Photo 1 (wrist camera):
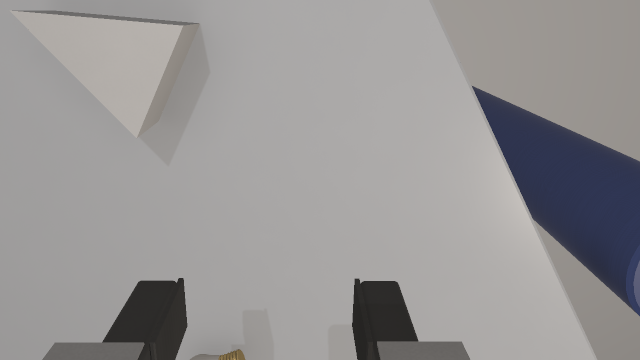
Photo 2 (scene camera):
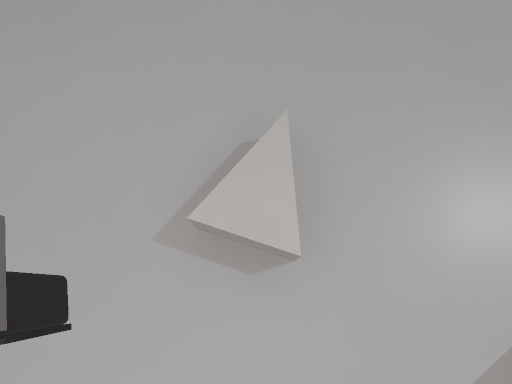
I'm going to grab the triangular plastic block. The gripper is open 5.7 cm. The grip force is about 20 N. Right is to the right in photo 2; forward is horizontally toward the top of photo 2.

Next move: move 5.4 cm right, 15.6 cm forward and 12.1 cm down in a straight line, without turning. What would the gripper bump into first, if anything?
The triangular plastic block
